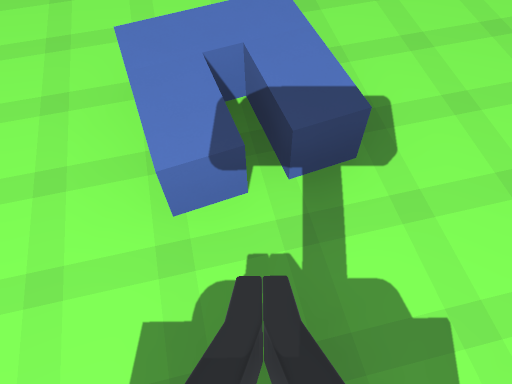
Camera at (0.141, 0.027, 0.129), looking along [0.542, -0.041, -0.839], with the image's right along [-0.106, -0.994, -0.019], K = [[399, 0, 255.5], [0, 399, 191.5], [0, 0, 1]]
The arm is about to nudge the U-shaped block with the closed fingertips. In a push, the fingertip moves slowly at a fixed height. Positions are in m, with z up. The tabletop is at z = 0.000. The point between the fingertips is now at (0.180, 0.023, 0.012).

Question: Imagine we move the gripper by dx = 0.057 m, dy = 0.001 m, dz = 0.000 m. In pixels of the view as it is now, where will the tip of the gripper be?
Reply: (241, 148)

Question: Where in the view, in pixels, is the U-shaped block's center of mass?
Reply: (231, 87)

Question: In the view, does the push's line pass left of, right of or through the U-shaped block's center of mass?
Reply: Through it

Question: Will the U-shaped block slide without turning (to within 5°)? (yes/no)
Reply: yes
